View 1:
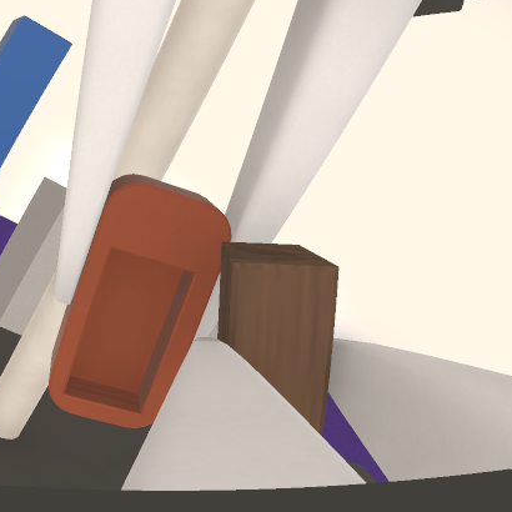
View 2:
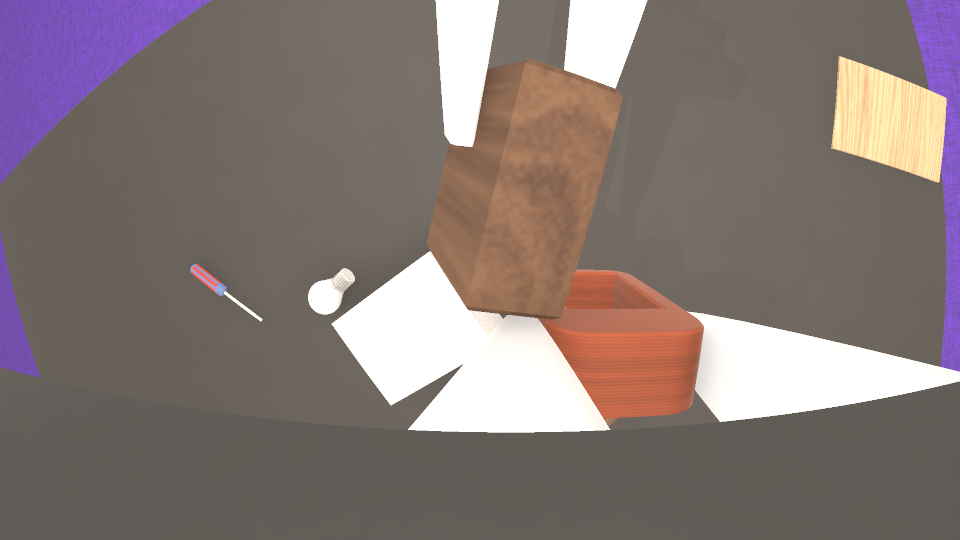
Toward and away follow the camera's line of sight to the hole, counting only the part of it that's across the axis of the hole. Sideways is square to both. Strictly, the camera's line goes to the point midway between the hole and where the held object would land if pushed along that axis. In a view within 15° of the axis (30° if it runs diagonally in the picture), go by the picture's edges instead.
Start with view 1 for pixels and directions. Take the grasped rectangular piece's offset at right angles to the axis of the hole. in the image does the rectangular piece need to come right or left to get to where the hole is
left

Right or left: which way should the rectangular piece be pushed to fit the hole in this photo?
It should be pushed to the left.

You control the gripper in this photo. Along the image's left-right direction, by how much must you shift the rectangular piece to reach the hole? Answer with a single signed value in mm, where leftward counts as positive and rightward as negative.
+30 mm

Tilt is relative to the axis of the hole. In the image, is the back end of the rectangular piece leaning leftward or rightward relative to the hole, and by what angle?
Leftward, 6°

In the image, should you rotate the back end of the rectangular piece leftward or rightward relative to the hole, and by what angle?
Rightward, 6°

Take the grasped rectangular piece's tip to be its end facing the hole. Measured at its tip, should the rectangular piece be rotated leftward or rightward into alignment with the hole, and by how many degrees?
Leftward, 6°

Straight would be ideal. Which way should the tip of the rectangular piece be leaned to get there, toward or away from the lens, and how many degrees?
Toward the lens, 13°

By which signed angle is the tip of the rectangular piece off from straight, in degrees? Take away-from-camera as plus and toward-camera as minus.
+13°

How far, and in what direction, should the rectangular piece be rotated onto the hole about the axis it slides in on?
18 degrees clockwise

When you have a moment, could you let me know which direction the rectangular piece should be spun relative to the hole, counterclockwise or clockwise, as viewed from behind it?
Clockwise
